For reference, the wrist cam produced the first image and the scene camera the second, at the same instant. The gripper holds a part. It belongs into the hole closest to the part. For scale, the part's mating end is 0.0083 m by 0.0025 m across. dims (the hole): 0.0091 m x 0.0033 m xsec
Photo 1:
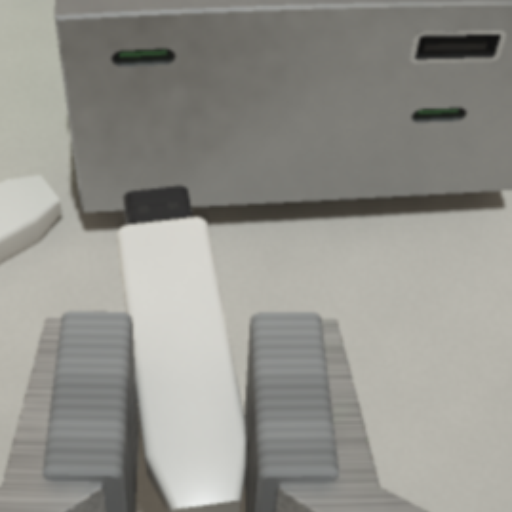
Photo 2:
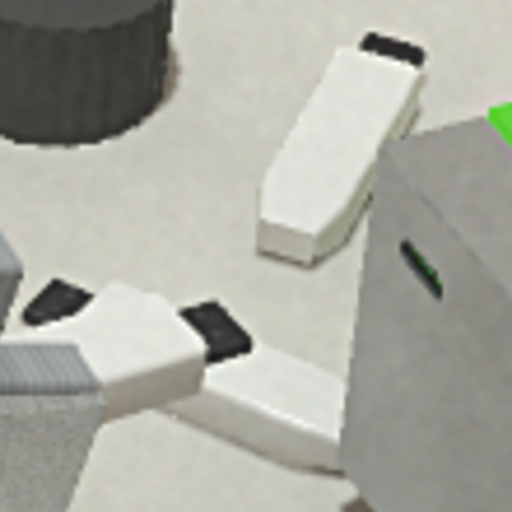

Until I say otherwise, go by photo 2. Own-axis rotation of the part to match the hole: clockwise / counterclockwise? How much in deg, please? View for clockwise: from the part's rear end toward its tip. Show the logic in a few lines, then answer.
Across its tip, its midline runs from [231, 335] to [234, 316]
Matched to the hole, that would run from [231, 335] to [234, 316]
So it's rolled about 0°
Answer: 0°
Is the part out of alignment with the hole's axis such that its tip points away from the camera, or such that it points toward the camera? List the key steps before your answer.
If it were straight, the part would be seen about 65° from end-on
It's seen about 60° from end-on
Its rear end leans 65 - 60 = 5° toward the camera, so its tip points away from the camera
Answer: away
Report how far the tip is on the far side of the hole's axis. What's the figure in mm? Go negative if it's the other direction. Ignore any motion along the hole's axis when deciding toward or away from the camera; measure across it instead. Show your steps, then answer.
Photo 2: tip at [233, 326], hole at [421, 269]
Photo 1: tip at [155, 193], hole at [143, 57]
Let g be the gap along the axis, d the offset away from photo 2's camera, and s the offset downward in photo 2
s ≈ 0.5 mm
In photo 2 it looks 21.0 mm out along the axis: 0.89 g + 0.45 d = 21.0
In photo 1 it looks 0.7 mm across the axis (right is positive): -0.72 d + 0.7 s = 0.7
Solving: g = 23.8 mm, d = -0.5 mm
Answer: -0.5
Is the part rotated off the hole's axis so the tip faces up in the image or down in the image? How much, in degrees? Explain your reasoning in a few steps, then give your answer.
Tip at [233, 326]
10 mm back along its center line: [155, 349]
If it were straight, that would be at [150, 348]
The difference has a component of 2.2 px down in the image
At about 9.54 px/mm, that's 2.2 / 9.54 = 0.2 mm
Its rear end leans asin(0.2 / 10) = 1° that way, so its tip points up in the image
Answer: up, 1°
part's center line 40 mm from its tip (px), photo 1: [202, 487]
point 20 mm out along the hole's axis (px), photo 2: [260, 313]
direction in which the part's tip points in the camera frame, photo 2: [0.85, -0.18, 0.50]
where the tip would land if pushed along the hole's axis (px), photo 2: [425, 273]
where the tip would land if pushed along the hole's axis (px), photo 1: [148, 57]
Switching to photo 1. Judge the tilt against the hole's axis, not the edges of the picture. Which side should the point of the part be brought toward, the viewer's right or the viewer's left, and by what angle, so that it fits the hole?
The viewer's right, 4°
